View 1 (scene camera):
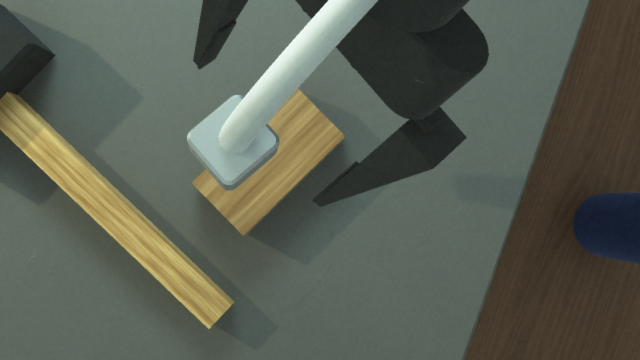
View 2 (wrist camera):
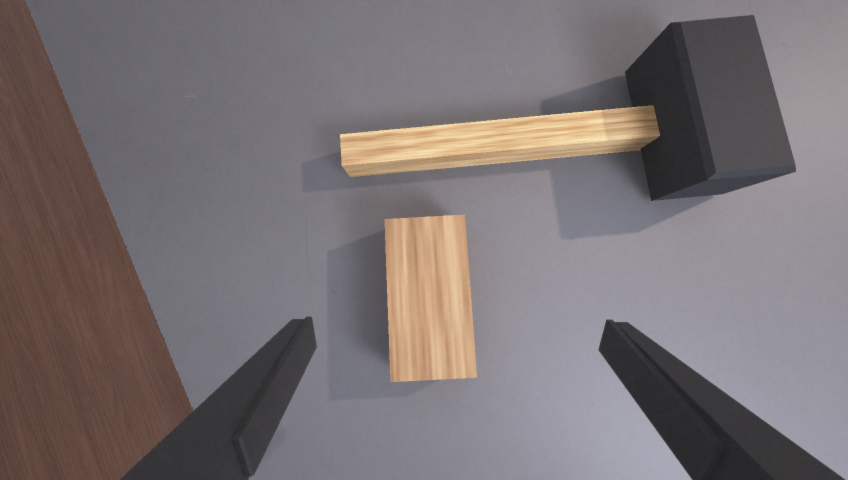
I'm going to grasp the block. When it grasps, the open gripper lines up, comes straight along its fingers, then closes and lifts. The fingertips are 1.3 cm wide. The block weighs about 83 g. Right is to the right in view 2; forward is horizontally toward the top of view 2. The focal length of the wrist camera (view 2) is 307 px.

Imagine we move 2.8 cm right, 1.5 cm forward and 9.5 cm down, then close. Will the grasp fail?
Yes.
